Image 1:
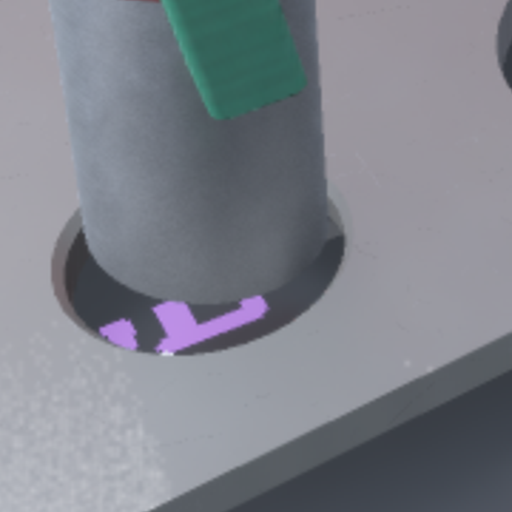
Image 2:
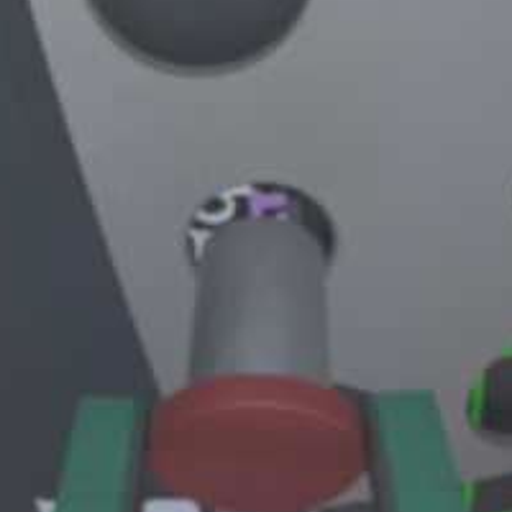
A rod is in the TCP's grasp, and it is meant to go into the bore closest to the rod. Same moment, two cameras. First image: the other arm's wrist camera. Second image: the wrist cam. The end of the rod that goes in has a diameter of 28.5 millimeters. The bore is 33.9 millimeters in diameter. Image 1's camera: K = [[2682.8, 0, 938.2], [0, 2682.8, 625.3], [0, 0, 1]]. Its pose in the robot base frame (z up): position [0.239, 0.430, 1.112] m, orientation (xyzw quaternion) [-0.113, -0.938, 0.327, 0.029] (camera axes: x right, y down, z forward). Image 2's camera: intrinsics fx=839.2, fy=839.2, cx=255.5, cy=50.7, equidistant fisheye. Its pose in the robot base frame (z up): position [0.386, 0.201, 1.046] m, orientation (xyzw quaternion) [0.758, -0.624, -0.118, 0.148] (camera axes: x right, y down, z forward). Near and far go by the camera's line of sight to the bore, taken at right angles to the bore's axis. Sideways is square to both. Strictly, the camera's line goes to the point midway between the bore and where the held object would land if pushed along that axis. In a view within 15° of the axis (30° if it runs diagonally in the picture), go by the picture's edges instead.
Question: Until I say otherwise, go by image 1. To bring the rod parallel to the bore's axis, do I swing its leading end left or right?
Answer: right
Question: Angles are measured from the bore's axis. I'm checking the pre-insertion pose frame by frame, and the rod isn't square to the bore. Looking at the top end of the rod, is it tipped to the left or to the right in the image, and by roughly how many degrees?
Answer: To the right, about 9°
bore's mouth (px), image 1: (202, 247)
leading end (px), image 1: (208, 231)
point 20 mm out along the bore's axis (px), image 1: (162, 120)
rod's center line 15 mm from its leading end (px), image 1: (198, 134)
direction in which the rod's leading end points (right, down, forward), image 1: [-0.13, 0.64, 0.76]
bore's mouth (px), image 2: (261, 248)
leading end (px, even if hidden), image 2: (261, 258)
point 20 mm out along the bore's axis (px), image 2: (262, 302)
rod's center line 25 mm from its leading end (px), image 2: (259, 341)
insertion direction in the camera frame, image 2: [-0.01, -0.37, 0.93]
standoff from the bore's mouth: 2.1 mm
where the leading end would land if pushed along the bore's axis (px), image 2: (261, 252)
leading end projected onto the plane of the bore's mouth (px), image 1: (212, 244)
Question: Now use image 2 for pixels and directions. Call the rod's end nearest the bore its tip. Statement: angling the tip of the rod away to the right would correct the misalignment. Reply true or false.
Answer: false
